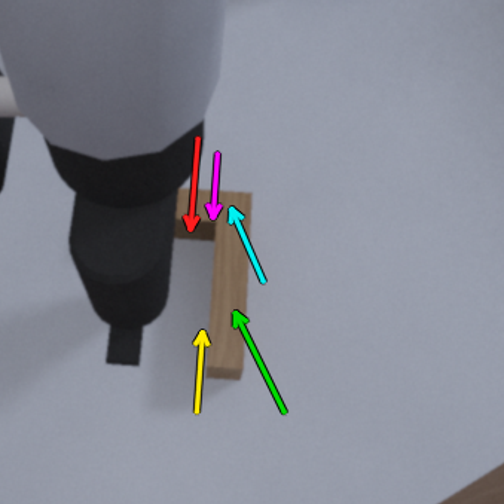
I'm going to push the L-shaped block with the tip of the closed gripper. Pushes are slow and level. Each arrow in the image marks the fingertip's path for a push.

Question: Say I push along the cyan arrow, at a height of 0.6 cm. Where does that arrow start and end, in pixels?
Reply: From (263, 281) to (231, 209)

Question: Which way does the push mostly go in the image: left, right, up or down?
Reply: up

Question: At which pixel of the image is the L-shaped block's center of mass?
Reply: (209, 259)

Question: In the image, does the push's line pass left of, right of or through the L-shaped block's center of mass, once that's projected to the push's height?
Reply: Right of it

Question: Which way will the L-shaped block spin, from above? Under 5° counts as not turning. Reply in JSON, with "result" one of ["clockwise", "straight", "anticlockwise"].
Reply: {"result": "anticlockwise"}
